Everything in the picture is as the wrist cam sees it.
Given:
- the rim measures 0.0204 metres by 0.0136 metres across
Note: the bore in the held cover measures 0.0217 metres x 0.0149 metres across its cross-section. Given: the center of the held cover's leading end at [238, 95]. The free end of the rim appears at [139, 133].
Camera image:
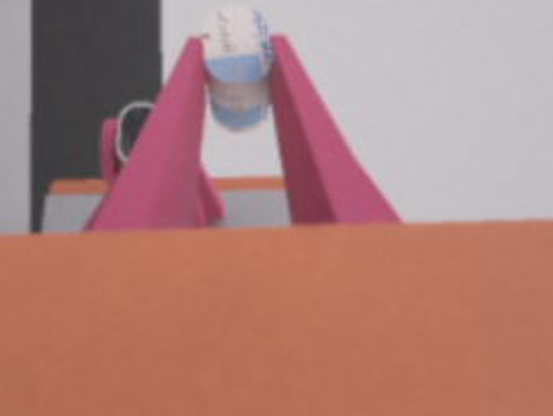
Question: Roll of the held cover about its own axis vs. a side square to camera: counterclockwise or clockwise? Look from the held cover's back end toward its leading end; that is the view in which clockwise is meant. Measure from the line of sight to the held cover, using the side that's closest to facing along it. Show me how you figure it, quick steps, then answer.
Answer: Across its leading end, its midline runs from [209, 99] to [267, 92]
Square to the camera, that would run from [209, 96] to [267, 94]
So it's rolled about 6° counterclockwise
So: Counterclockwise
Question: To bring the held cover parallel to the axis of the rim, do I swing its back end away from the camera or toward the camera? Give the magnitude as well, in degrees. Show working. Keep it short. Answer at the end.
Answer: Leading end at [238, 95]
20 mm back along its center line: [237, 59]
If it were straight, that would be at [238, 67]
The difference has a component of 8.2 px away from the camera
At about 3.42 px/mm, that's 8.2 / 3.42 = 2.4 mm
Its back end leans asin(2.4 / 20) = 7° that way, so its leading end points toward the camera
So: Toward, 7°
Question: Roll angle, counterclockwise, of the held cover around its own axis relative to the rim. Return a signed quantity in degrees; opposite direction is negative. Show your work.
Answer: Across its leading end, its midline runs from [209, 99] to [267, 92]
Matched to the rim, that would run from [209, 96] to [267, 94]
So it's rolled about 6° counterclockwise
So: 6
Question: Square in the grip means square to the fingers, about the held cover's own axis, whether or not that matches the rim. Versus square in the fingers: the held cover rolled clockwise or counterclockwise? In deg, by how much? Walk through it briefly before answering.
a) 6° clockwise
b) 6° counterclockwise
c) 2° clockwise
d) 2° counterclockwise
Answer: Across its leading end, its midline runs from [209, 99] to [267, 92]
Square in the fingers, that would run from [209, 96] to [267, 94]
So it's rolled about 6° counterclockwise
So: b
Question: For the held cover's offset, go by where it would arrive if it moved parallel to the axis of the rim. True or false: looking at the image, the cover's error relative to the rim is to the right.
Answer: True
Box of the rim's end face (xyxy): [116, 102, 161, 165]
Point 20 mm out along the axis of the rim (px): [129, 110]
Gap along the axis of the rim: 15.6 mm
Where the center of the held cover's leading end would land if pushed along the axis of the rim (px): [237, 114]
